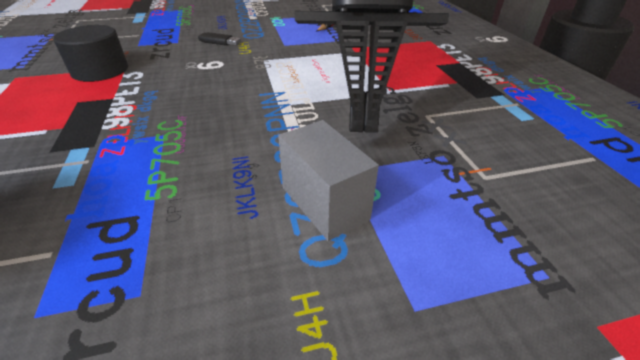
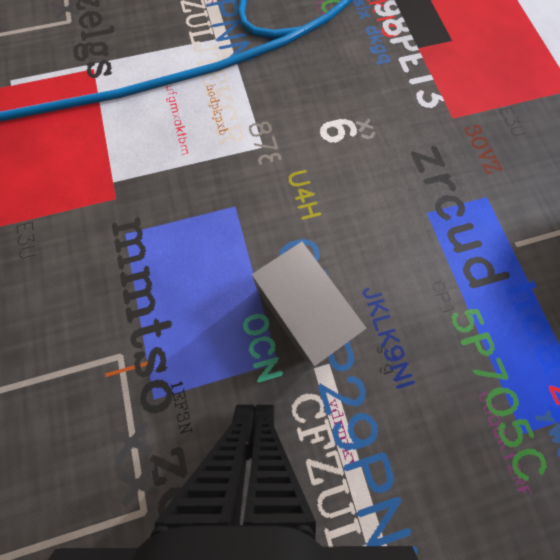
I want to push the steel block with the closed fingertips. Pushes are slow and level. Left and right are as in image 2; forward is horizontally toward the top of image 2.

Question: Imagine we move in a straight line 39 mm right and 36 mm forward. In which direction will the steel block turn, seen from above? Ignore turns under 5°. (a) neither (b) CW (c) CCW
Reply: c

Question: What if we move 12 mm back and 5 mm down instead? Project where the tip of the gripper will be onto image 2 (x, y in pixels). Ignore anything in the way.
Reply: (255, 435)

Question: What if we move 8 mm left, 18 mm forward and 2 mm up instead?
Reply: (240, 375)

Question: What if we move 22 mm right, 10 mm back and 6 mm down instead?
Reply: (297, 430)
